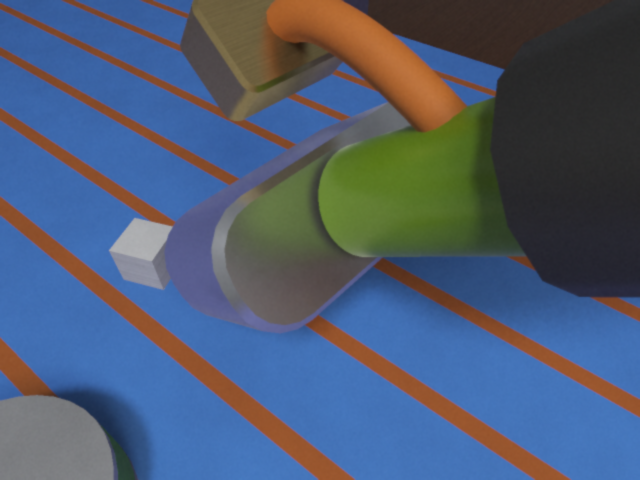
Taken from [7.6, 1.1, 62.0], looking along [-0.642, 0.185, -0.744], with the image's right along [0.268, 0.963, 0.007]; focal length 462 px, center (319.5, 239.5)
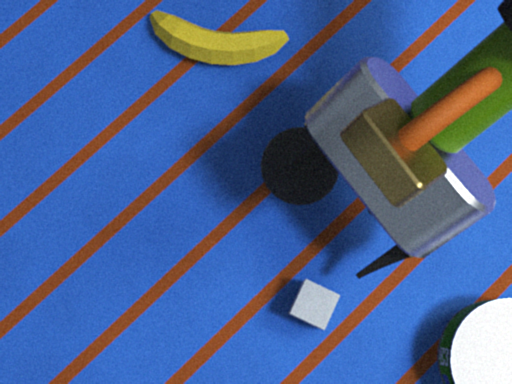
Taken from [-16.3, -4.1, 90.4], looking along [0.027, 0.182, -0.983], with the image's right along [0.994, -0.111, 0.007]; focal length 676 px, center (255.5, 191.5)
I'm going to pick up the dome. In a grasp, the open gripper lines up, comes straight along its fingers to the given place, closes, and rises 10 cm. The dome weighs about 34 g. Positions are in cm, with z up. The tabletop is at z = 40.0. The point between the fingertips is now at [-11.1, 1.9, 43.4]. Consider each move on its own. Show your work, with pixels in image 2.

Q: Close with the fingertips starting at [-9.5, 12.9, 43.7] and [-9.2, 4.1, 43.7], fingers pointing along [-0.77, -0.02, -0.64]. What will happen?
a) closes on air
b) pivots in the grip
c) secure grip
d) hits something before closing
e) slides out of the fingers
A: Open fingertips: [320, 71] and [338, 189]
Their height above the table: 3.7 cm
Way in: clear.
Between the pads: nothing. They close 1.2 cm short of it.
Answer: a

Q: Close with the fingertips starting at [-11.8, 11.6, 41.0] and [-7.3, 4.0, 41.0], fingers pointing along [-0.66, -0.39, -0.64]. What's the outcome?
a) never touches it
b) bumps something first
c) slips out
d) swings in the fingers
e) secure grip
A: Open fingertips: [288, 103] and [360, 193]
Their height above the table: 1.0 cm
Way in: clear.
The fingers overlap it by 0.7 cm from their tips.
They meet a corner or a slope.
That's too steep for friction to hold.
Answer: c
